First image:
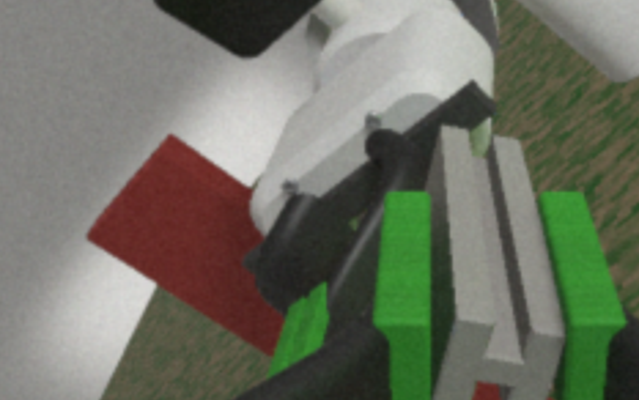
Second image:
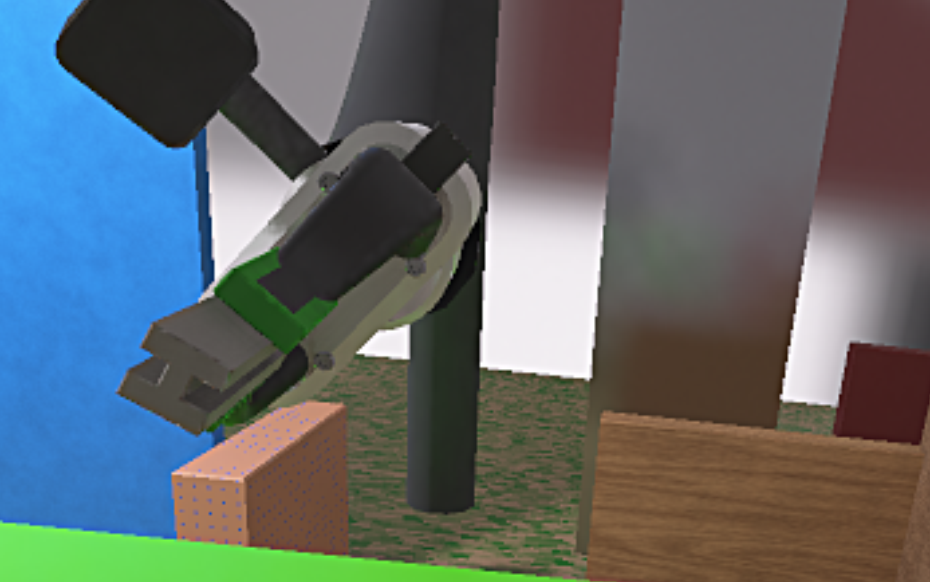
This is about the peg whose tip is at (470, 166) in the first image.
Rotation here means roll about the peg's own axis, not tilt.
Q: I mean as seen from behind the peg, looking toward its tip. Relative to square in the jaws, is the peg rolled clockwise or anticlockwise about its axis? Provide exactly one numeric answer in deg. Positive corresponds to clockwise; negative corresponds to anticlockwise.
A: 13

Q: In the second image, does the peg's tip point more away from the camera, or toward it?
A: Toward
